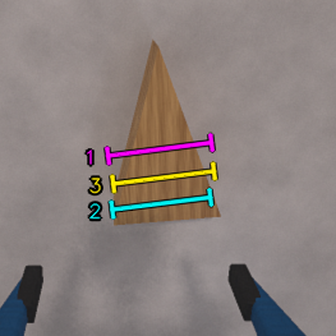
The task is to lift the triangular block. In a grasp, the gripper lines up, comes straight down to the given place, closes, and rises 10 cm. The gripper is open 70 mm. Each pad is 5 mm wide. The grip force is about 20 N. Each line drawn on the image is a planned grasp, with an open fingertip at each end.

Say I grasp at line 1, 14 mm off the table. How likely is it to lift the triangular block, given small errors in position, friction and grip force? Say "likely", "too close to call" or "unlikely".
likely
